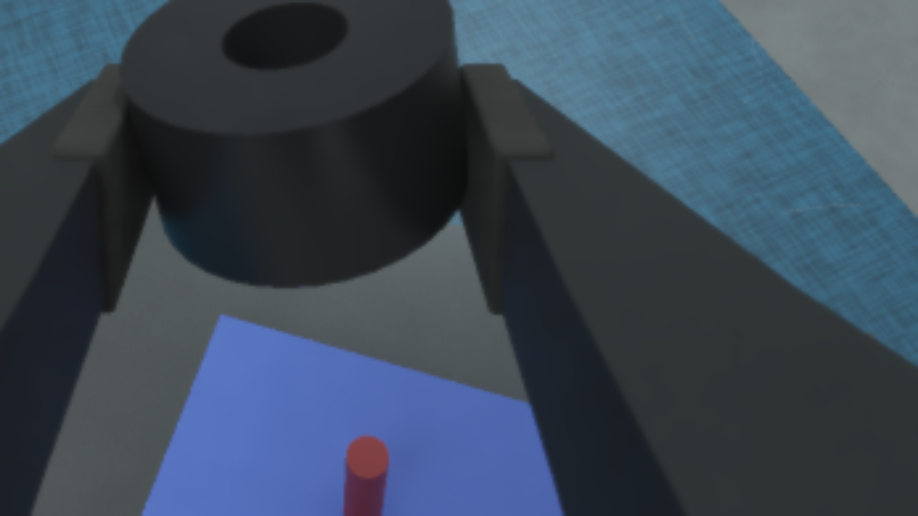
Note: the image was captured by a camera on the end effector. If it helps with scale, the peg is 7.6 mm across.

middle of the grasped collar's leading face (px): (313, 181)
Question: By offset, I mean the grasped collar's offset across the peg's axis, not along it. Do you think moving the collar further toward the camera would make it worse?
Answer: Yes
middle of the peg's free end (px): (367, 456)
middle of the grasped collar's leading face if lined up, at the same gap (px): (392, 180)
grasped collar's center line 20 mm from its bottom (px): (285, 36)
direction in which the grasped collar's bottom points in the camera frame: [0.16, 0.84, 0.51]
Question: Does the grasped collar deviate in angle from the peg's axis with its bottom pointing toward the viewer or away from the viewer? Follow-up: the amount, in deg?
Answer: toward, 19°
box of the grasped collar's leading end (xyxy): [160, 93, 469, 290]
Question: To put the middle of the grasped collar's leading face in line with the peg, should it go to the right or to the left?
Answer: right
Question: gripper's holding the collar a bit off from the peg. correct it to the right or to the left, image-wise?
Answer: to the right
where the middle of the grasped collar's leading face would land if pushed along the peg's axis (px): (314, 457)
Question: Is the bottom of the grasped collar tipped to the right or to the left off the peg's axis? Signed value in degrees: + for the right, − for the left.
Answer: +10
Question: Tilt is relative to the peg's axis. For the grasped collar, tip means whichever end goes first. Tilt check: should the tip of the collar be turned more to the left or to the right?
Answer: left
